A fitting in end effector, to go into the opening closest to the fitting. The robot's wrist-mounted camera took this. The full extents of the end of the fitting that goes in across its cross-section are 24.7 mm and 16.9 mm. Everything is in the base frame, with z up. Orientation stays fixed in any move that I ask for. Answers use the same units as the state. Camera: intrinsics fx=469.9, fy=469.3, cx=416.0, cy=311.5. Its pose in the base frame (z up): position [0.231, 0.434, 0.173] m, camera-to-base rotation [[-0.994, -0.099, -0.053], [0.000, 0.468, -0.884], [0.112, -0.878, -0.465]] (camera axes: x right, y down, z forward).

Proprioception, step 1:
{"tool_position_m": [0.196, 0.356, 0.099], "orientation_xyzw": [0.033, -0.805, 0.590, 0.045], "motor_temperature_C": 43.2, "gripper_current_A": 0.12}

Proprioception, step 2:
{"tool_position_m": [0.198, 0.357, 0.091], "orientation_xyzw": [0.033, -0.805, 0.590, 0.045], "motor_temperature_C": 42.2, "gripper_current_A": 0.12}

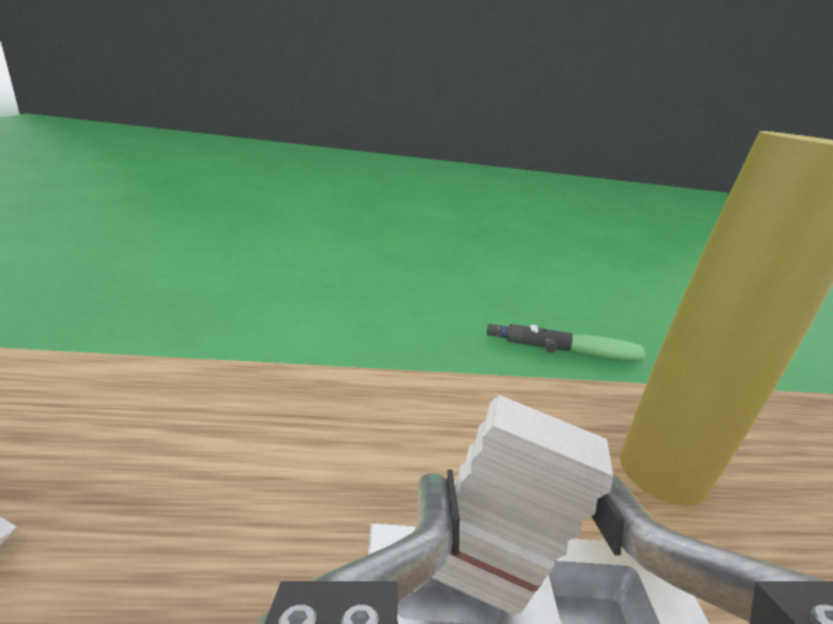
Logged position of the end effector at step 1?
[0.196, 0.356, 0.099]
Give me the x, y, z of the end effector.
[0.198, 0.357, 0.091]
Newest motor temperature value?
42.2 C
